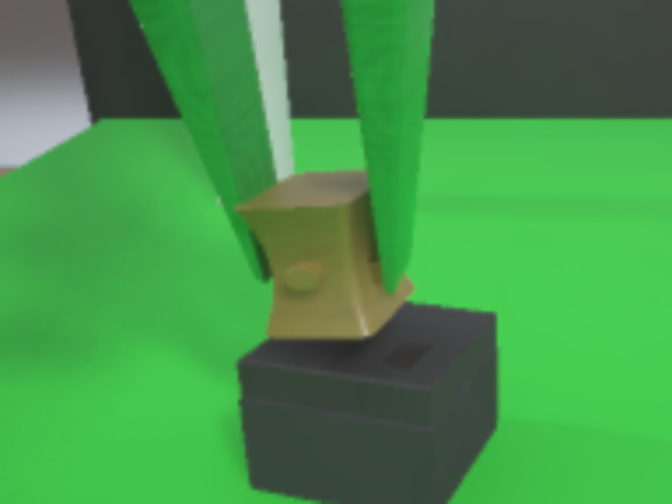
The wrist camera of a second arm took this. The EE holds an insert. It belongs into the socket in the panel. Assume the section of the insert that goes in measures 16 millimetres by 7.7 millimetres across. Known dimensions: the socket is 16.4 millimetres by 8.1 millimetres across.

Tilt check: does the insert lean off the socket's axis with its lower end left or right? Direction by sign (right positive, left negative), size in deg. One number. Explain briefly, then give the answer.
Lower end at (348, 330)
30 mm back along its center line: (324, 213)
If it were straight, that would be at (340, 212)
The difference has a component of 16.2 px left
At about 4.33 px/mm, that's 16.2 / 4.33 = 3.7 mm
Its top leans asin(3.7 / 30) = 7° that way, so its lower end points right
So: 7
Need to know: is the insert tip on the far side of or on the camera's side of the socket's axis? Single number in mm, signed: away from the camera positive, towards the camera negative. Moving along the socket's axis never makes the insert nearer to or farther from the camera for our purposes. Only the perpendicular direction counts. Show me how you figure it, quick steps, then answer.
Lower end at (348, 330), socket at (406, 355)
Gap along the axis ≈ 4.1 mm
Pushed straight in, it lands at (349, 345)
Its miss has a component of 12.4 px away from the camera
Scale that way ≈ 1.59 px/mm
Offset = 12.4 / 1.59 = 7.8 mm
So: 7.8
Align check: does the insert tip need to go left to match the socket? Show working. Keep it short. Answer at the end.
Lower end at (348, 330), socket at (406, 355)
Gap along the axis ≈ 4.1 mm
Pushed straight in, it lands at (349, 345)
Its miss has a component of 56.9 px left
Scale that way ≈ 4.03 px/mm
Offset = 56.9 / 4.03 = 14.1 mm
So: no
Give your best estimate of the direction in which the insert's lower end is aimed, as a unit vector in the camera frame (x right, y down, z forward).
[0.10, 0.88, 0.46]
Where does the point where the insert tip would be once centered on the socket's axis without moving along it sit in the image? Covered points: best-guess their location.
(406, 340)
